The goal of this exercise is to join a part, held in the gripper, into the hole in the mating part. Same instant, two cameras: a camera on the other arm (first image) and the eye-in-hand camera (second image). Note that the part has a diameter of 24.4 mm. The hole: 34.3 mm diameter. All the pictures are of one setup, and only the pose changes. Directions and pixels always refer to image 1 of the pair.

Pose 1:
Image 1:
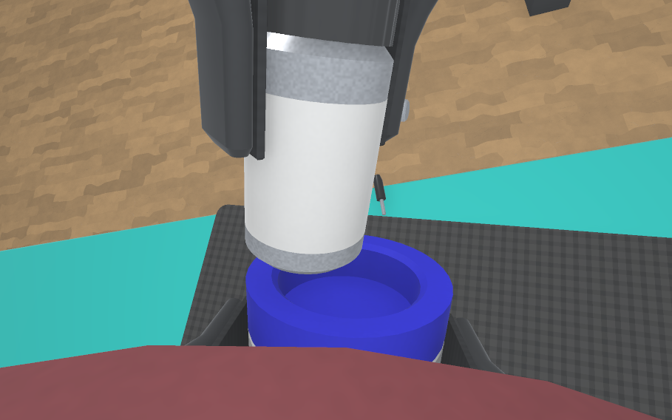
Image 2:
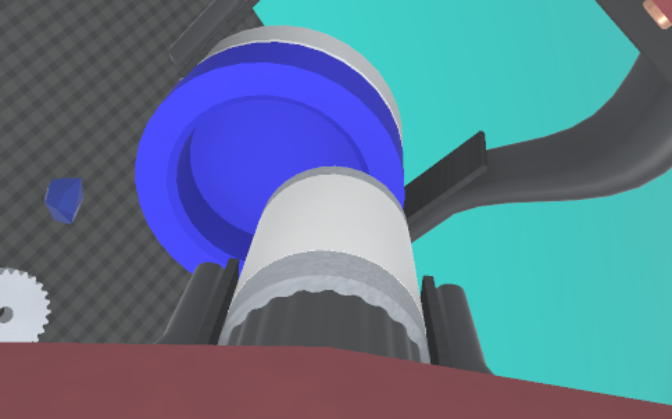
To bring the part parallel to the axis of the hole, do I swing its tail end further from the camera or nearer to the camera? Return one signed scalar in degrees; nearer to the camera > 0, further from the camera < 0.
-7.7
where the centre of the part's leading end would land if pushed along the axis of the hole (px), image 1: (303, 285)
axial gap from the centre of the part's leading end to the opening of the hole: 10.0 mm

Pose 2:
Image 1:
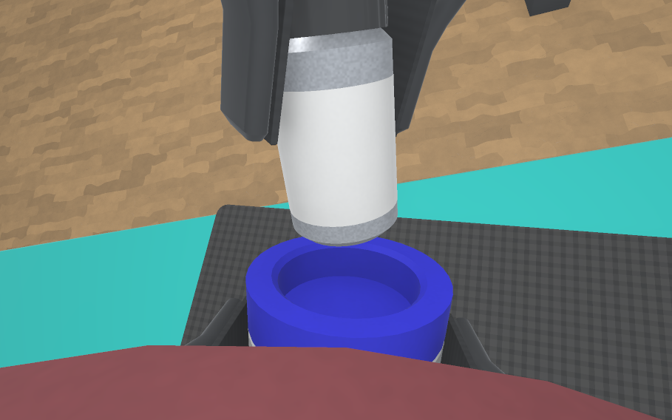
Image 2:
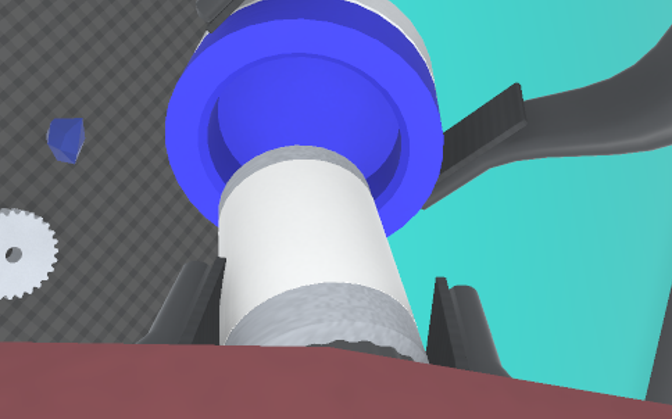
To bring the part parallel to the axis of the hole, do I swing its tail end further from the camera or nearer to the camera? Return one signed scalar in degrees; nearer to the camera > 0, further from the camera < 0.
-8.3
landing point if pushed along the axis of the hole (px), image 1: (343, 267)
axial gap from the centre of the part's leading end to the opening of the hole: 11.9 mm

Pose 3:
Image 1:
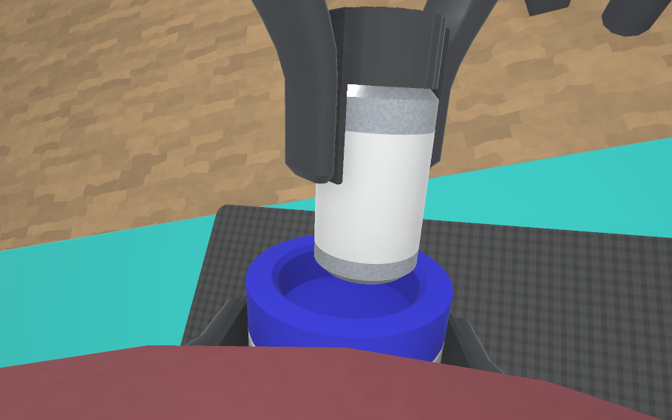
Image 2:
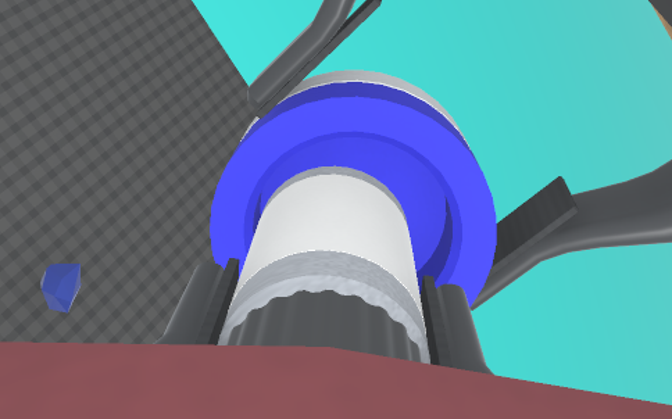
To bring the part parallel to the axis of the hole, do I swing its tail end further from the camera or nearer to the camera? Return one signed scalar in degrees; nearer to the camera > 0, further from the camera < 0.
0.0
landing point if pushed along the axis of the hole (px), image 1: (363, 271)
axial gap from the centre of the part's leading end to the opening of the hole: 2.5 mm

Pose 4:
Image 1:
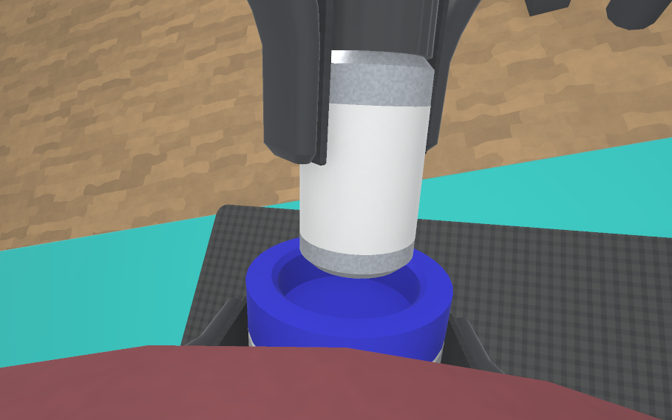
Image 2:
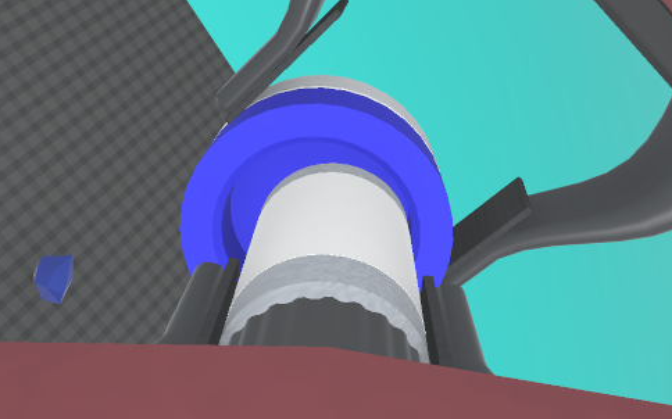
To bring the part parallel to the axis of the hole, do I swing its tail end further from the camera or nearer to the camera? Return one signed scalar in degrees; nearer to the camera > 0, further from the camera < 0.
0.6
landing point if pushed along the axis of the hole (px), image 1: (353, 285)
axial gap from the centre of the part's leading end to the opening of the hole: 7.5 mm

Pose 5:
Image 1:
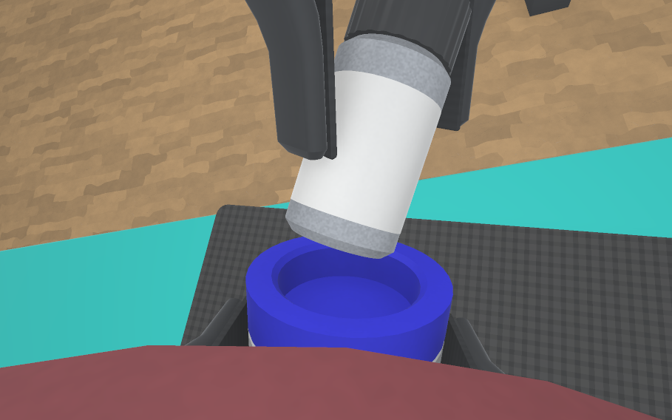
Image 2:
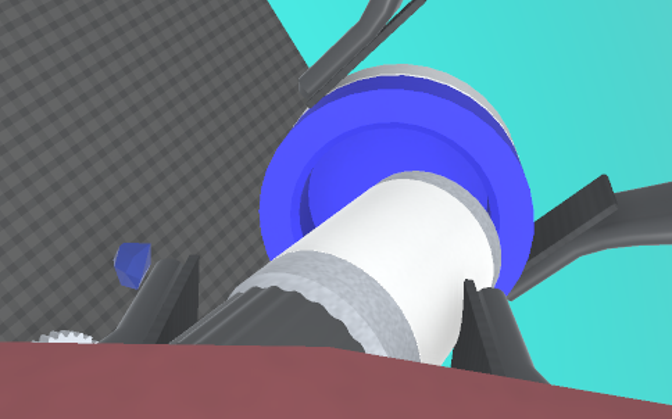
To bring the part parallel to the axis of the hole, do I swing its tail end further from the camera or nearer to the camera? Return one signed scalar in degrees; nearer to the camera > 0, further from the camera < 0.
16.7
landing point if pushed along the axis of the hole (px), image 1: (334, 284)
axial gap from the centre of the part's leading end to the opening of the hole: 10.6 mm

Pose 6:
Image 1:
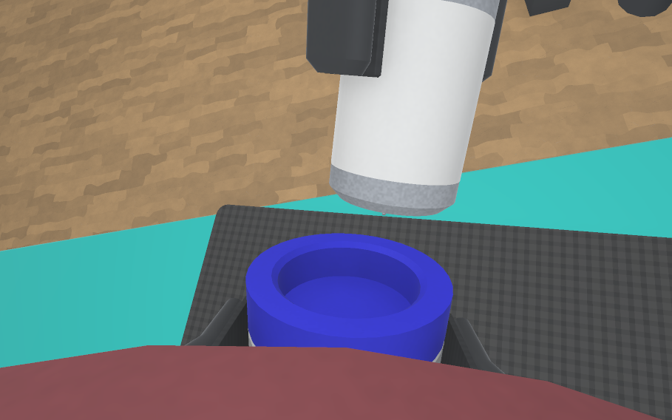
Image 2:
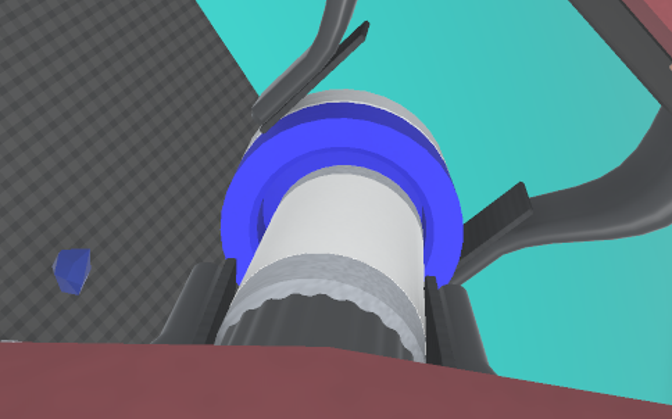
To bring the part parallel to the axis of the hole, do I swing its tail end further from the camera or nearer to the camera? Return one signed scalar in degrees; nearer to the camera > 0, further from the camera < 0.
3.1
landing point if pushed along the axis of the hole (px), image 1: (379, 294)
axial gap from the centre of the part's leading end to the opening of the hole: 21.7 mm
